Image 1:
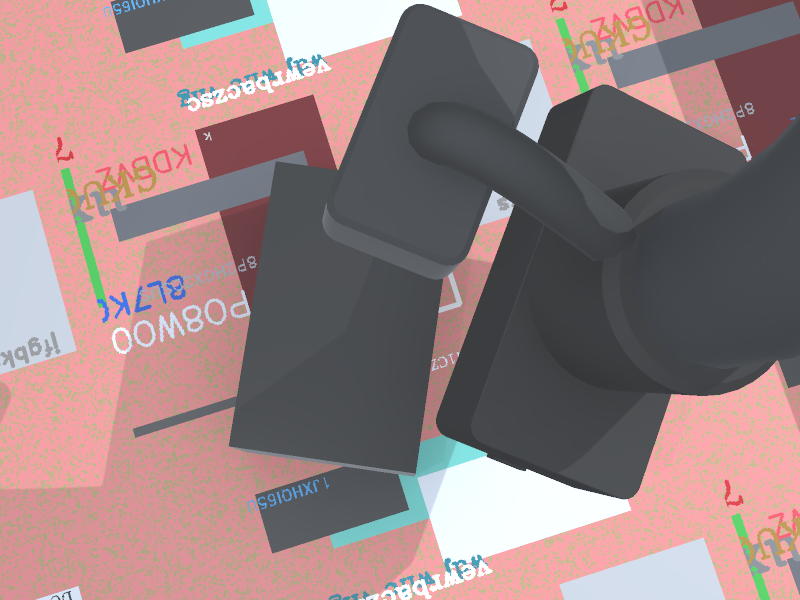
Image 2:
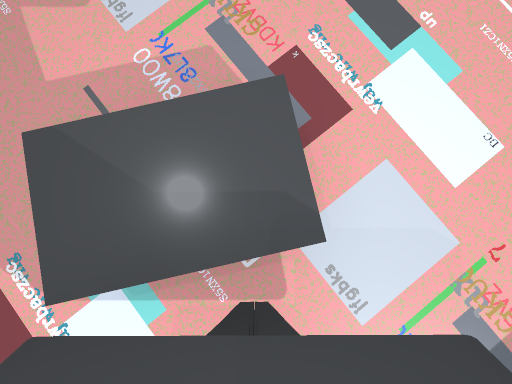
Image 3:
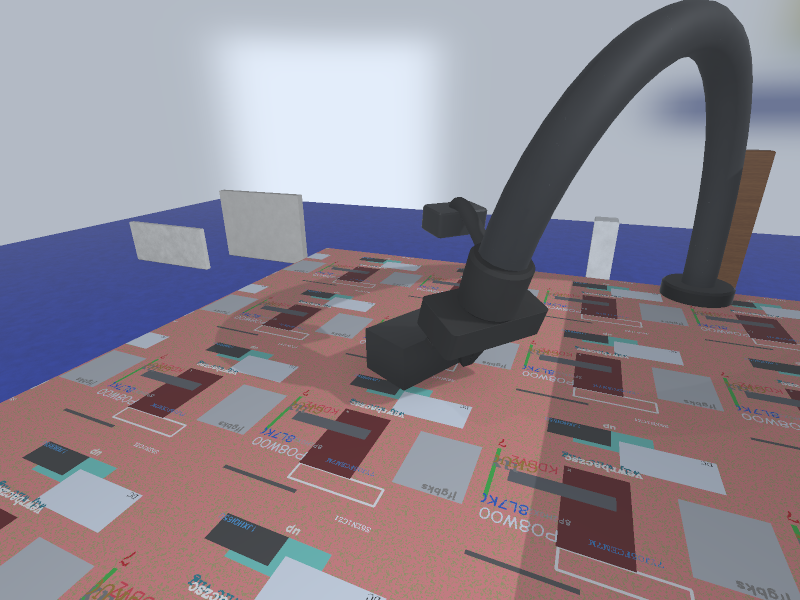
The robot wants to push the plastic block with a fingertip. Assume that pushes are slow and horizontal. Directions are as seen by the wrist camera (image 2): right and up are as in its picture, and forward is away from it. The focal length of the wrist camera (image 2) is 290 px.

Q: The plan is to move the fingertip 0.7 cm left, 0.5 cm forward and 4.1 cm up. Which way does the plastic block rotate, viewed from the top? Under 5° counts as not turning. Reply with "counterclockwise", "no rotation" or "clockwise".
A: counterclockwise

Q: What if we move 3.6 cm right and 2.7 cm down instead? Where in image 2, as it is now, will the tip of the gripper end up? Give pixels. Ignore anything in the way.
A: (342, 375)
